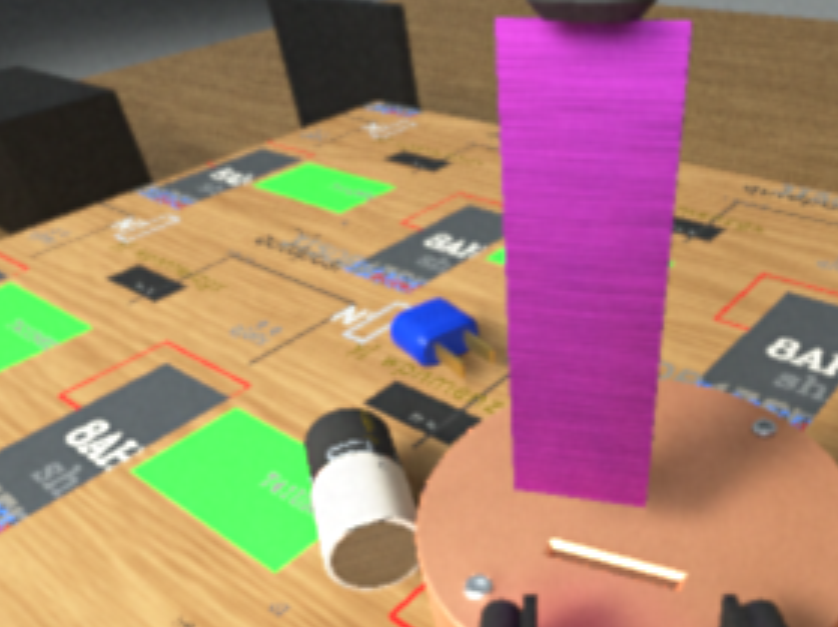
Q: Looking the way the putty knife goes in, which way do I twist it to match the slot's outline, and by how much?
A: Clockwise, 9°
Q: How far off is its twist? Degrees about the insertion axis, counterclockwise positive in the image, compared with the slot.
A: +9
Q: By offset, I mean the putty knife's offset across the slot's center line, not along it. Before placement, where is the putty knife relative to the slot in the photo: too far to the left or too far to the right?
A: It's too far to the left.
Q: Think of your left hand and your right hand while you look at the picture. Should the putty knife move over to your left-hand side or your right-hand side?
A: It should move over to the right-hand side.
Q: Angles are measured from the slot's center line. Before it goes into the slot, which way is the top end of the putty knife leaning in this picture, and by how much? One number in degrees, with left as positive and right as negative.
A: -2°
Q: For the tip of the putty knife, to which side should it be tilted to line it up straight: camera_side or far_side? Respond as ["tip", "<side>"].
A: ["tip", "far_side"]
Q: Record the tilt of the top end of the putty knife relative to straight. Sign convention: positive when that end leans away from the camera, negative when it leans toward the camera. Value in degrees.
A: 8°
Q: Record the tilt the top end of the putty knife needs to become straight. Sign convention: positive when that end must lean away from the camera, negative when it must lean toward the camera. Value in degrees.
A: -8°
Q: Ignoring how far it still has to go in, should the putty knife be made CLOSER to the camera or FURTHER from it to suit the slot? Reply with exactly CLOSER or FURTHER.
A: CLOSER
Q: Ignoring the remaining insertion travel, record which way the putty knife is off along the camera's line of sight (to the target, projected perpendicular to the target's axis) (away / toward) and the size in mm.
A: Away, 4.1 mm
